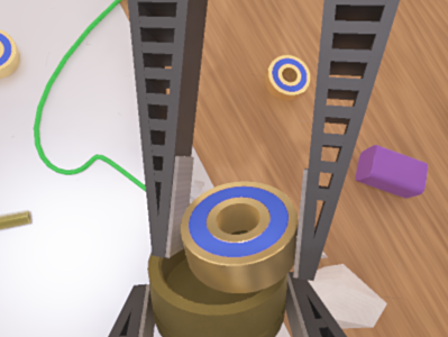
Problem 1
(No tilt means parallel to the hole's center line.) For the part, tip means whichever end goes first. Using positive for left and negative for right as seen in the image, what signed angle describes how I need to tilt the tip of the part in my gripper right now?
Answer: 6.3°
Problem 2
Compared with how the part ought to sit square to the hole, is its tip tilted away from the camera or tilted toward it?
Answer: Away from the camera
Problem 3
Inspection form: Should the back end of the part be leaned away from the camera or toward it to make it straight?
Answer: The back end should be leaned 6.6° away from the camera.
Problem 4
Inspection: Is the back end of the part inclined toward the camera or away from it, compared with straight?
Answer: The back end is inclined 6.6° toward the camera.
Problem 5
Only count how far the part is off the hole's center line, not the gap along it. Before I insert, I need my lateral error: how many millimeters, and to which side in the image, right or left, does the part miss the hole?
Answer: 8.6 mm, right
